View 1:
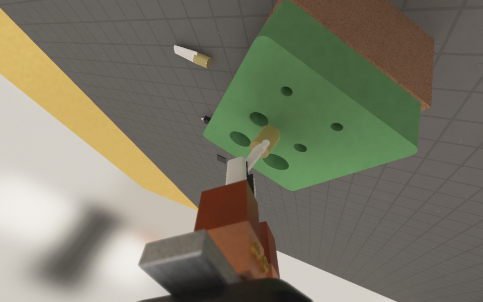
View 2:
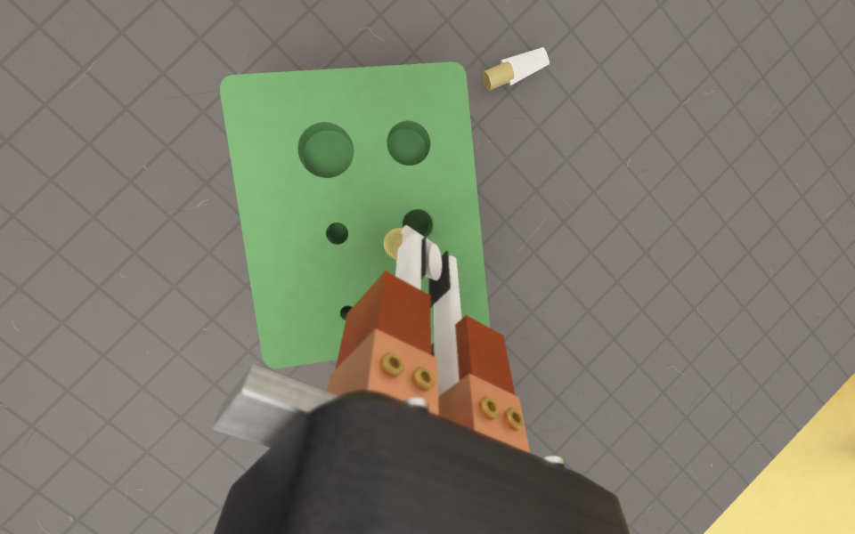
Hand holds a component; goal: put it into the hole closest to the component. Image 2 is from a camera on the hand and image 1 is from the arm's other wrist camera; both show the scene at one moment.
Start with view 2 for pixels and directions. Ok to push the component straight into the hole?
Not yet. Swing the component's back end 11 degrees to the left and 6 degrees toward the top of the picture, pivoting on its tip. Move the component 9.8 mm to the right and 8.2 mm toward the top of the picture. Then push it straight in.
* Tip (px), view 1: (271, 132)
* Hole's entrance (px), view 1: (258, 120)
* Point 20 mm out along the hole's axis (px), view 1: (247, 141)
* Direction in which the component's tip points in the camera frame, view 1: [0.51, -0.63, 0.58]
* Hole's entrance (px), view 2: (417, 224)
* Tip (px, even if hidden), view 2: (398, 243)
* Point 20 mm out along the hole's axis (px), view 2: (423, 224)
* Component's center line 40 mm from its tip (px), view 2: (427, 258)
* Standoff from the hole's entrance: 8.1 mm
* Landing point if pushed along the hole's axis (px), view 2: (396, 242)
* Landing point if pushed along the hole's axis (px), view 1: (275, 124)
